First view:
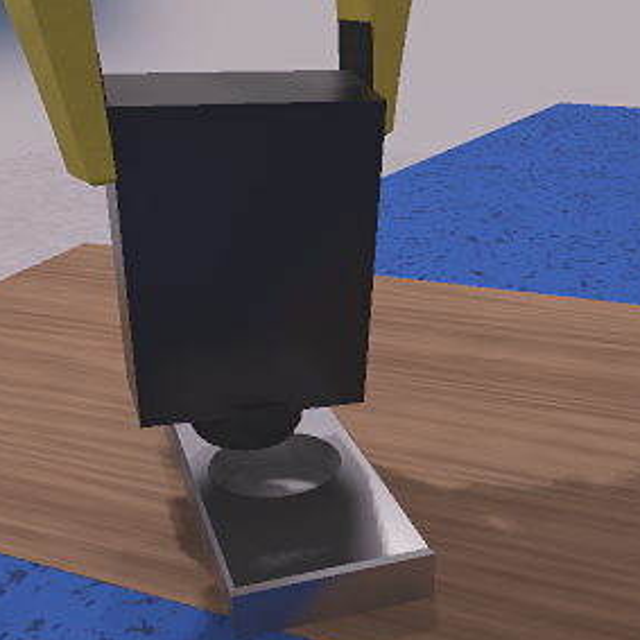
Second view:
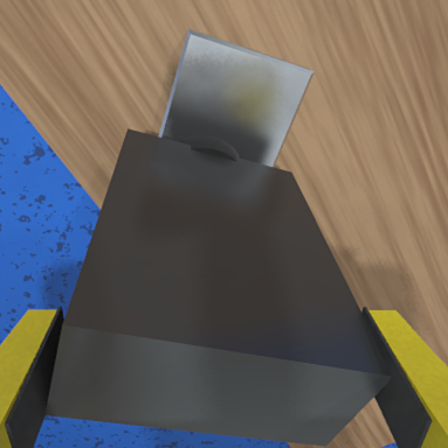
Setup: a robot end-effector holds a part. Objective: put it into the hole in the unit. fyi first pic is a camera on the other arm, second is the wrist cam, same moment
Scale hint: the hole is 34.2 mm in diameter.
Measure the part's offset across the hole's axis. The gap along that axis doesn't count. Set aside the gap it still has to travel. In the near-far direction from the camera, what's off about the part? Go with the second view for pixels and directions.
It's too near the camera.
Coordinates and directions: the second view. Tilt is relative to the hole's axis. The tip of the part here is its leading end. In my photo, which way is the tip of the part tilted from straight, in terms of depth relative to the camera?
Toward the camera
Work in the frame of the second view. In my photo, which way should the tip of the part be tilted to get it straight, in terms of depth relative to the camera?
Away from the camera
